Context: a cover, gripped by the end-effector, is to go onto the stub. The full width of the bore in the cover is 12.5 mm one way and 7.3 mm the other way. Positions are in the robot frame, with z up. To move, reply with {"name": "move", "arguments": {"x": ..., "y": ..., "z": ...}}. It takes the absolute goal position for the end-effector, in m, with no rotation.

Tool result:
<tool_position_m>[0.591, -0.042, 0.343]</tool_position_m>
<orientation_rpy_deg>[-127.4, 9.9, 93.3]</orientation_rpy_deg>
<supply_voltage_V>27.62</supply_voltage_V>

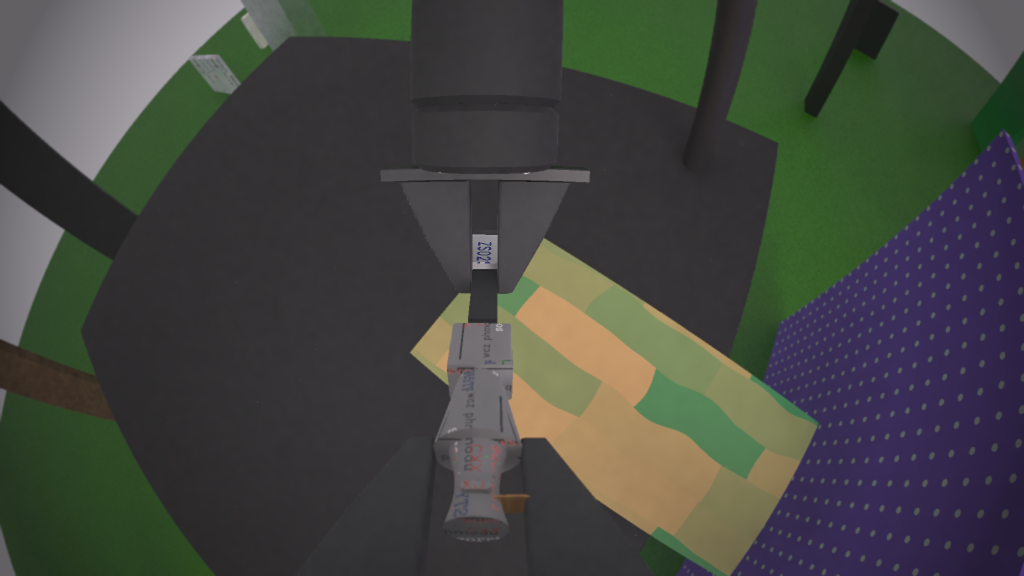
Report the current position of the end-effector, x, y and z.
[0.591, -0.042, 0.343]
